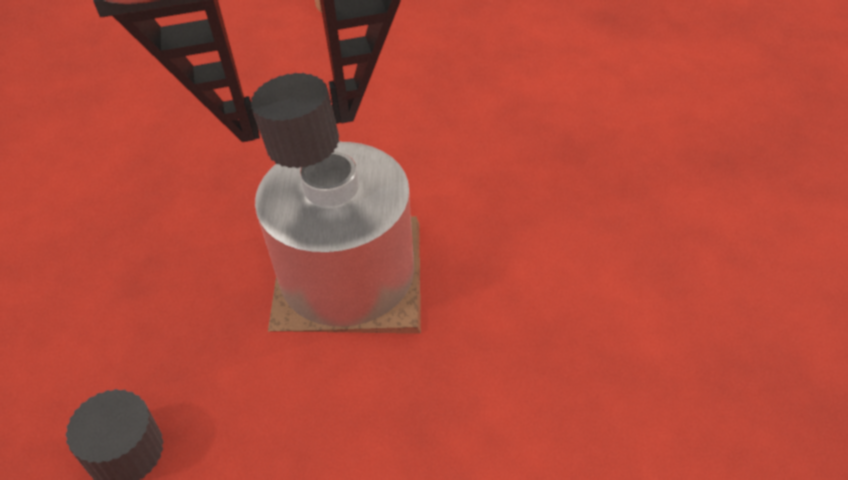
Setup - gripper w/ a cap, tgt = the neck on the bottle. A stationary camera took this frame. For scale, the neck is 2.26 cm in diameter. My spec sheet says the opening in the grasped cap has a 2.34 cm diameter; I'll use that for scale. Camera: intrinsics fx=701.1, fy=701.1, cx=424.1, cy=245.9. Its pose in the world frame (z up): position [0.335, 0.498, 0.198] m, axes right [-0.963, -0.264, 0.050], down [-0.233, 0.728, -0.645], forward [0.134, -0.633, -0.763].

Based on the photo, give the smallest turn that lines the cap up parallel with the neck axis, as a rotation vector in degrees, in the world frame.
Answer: [0, -4, 0]
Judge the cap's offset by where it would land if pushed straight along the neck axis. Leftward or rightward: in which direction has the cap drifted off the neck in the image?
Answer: Leftward
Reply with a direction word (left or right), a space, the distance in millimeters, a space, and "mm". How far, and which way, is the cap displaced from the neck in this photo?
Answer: left 7.4 mm
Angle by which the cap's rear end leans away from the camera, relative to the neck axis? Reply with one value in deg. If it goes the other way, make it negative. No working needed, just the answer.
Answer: 2
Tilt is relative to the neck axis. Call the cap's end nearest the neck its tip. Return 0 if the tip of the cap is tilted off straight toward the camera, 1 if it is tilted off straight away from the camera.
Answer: 0
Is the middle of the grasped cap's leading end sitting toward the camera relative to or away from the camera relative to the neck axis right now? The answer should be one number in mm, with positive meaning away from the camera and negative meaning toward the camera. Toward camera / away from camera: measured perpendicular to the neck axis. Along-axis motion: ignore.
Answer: 4.7
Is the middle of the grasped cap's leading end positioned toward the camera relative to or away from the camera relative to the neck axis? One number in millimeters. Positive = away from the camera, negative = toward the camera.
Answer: 4.7
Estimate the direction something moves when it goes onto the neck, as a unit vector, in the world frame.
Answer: [-0.08, -0.02, -1.00]
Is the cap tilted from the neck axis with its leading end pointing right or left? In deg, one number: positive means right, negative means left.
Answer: 3
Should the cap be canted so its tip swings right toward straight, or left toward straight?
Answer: Left
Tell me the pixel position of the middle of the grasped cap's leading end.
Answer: (303,143)
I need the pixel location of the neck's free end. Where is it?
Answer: (328,169)
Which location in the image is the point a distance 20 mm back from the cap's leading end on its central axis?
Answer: (290,101)
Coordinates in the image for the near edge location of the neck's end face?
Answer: (332,188)
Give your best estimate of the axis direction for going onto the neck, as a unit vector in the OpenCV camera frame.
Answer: [0.03, 0.64, 0.76]
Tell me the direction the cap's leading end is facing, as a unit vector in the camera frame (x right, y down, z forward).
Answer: [0.10, 0.66, 0.75]
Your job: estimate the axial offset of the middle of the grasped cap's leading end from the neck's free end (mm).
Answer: 11.4 mm
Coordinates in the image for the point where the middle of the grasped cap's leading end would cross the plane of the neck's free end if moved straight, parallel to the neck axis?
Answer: (307,165)
